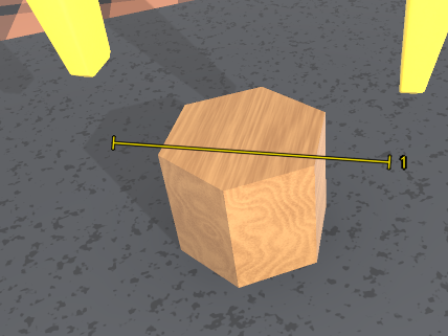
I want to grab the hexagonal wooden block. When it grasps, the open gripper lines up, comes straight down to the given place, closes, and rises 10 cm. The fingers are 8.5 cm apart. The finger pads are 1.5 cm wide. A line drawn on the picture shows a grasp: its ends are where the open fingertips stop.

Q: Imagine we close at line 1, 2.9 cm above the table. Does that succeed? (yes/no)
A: yes
